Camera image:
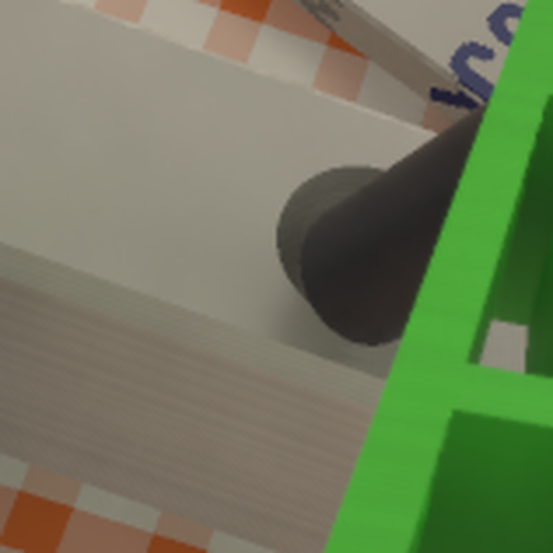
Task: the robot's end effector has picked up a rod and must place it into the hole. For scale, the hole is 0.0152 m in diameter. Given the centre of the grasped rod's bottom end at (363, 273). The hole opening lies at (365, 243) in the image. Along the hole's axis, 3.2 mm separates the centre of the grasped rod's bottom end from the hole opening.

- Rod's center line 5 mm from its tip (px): (395, 253)
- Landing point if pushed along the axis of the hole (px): (355, 293)
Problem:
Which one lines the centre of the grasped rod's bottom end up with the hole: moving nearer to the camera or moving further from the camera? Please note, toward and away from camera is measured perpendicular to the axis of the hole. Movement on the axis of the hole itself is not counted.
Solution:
Further
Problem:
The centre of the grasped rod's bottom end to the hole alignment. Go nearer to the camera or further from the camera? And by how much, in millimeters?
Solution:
Further, 4.8 mm
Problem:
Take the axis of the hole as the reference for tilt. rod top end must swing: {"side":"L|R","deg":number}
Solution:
{"side":"L","deg":20}
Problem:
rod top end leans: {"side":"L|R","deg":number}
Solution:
{"side":"R","deg":20}
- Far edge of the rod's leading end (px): (388, 215)
